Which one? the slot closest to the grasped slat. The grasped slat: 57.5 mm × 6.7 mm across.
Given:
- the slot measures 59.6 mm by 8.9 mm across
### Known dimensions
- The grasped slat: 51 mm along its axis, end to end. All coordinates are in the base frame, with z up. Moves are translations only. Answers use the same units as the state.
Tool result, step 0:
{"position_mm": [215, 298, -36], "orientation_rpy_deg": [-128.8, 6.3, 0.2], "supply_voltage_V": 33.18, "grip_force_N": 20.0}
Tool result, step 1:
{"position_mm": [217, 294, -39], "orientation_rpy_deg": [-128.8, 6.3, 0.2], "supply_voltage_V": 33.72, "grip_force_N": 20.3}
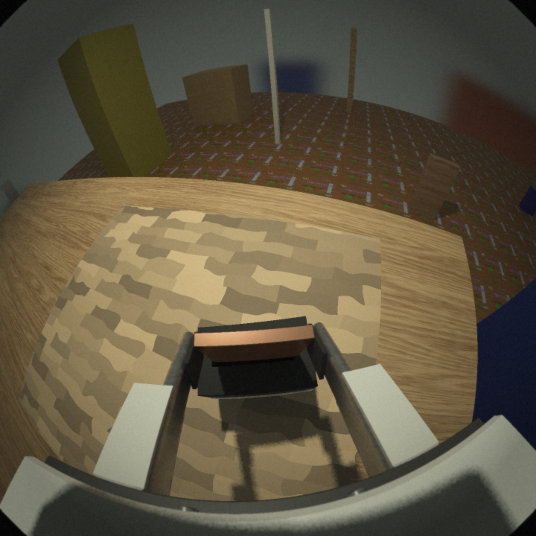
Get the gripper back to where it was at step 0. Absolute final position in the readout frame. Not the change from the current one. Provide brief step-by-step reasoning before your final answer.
Now at [217, 294, -39]
Move by [-2, 4, 3]
x: 217 - 2 = 215
y: 294 + 4 = 298
z: -39 + 3 = -36
Answer: [215, 298, -36]

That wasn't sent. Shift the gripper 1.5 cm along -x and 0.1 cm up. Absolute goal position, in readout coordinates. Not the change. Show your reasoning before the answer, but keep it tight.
Now at [217, 294, -39]
Move by [-15, 0, 1]
x: 217 - 15 = 202
y: 294 + 0 = 294
z: -39 + 1 = -38
Answer: [202, 294, -38]
